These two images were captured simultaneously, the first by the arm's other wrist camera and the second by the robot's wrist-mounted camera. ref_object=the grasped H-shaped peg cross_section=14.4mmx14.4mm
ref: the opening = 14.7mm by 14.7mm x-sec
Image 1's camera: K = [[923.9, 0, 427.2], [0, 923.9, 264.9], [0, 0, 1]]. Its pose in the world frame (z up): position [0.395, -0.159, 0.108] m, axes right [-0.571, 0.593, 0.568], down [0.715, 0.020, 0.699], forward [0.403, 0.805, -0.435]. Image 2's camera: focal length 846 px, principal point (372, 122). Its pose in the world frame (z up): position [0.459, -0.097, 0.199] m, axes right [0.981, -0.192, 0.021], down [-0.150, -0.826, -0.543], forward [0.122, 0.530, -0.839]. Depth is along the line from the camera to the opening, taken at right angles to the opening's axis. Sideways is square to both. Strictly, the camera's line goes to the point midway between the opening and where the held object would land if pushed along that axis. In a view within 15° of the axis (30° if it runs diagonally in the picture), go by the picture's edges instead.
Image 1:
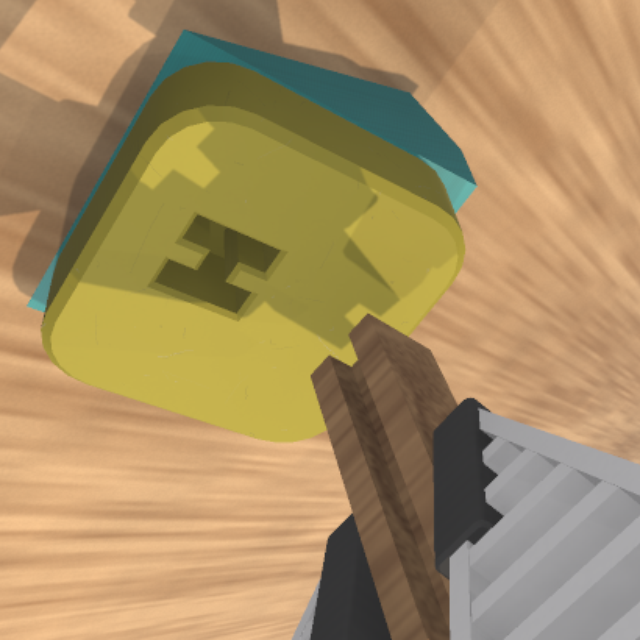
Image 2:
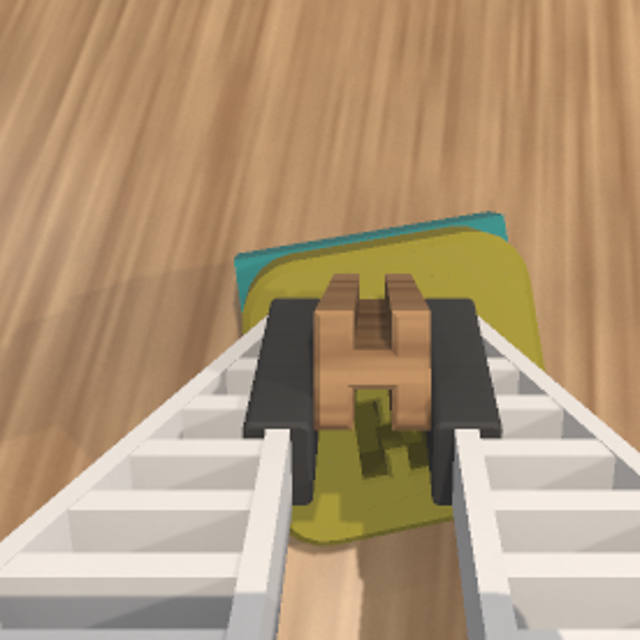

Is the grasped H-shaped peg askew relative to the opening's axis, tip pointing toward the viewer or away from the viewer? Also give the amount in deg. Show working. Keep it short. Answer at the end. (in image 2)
Tip at (372, 312)
50 mm back along its center line: (372, 363)
If it were straight, that would be at (417, 379)
The difference has a component of 35.3 px toward the viewer
At about 7.73 px/mm, that's 35.3 / 7.73 = 4.6 mm
Its rear end leans asin(4.6 / 50) = 5° that way, so its tip points away from the viewer
Answer: away, 5°
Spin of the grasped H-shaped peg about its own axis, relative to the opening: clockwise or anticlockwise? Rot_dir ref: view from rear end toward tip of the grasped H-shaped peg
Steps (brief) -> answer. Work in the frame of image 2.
Across its tip, its midline runs from (338, 312) to (406, 312)
Matched to the opening, that would run from (338, 317) to (406, 306)
So it's rolled about 9° clockwise
Answer: clockwise
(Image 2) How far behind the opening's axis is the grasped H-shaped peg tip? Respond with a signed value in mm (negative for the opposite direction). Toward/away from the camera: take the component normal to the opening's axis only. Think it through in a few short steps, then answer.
Image 2: tip at (372, 312), opening at (394, 436)
Image 1: tip at (370, 359), opening at (217, 269)
Let g be the gap along the axis, d the offset away from image 2's camera, and s the offset to the right in image 2
s ≈ 7.2 mm
In image 2 it looks -21.6 mm out along the axis: 0.33 g + 0.94 d - 0.06 s = -21.6
In image 1 it looks 15.3 mm out along the axis: 0.59 g - 0.14 d + 0.79 s = 15.3
Solving: g = 10.1 mm, d = -26.1 mm
Answer: -26.1
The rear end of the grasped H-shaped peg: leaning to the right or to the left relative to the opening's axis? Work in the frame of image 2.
left
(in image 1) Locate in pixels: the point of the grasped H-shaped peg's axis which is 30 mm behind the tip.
(423, 491)
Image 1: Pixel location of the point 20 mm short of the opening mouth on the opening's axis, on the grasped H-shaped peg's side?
(219, 352)
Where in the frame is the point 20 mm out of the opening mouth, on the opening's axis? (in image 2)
(410, 473)
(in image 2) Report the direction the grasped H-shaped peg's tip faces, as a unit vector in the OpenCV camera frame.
[0.00, 0.09, 1.00]
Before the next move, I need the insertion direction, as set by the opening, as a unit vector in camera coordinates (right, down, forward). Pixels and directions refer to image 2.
[-0.12, 0.05, 0.99]
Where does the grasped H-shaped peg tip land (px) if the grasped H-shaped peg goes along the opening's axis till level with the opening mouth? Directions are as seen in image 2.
(366, 303)
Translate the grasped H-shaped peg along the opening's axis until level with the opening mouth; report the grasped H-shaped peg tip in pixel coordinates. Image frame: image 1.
(362, 321)
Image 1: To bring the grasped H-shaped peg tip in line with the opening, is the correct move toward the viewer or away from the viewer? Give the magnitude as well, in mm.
toward, 14.6 mm
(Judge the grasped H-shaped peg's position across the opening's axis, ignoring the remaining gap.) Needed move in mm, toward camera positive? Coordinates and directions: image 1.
14.6 mm
